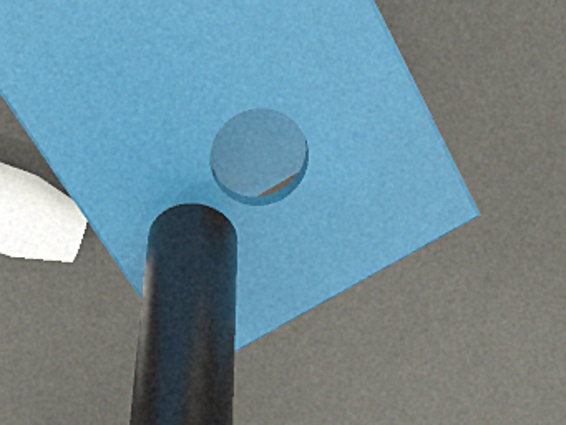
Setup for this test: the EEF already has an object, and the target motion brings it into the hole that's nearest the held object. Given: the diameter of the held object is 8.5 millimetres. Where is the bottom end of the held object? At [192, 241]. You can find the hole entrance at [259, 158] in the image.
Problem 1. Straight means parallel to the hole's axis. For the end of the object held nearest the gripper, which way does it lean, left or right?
left
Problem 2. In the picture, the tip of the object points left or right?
right
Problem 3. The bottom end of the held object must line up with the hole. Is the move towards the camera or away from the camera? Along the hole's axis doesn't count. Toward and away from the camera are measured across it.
towards
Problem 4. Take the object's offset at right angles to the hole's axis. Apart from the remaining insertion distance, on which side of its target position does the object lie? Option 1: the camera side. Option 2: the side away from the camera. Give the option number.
2
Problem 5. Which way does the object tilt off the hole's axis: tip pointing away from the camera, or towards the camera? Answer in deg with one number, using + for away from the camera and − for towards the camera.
-12
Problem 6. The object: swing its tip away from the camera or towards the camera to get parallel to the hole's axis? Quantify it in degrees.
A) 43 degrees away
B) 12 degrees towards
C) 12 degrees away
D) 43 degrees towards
C
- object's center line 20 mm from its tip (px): [183, 383]
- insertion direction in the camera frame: [-0.06, -0.58, 0.81]
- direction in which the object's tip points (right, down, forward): [0.03, -0.75, 0.66]
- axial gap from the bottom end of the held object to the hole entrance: 3 mm
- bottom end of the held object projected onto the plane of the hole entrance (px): [191, 227]
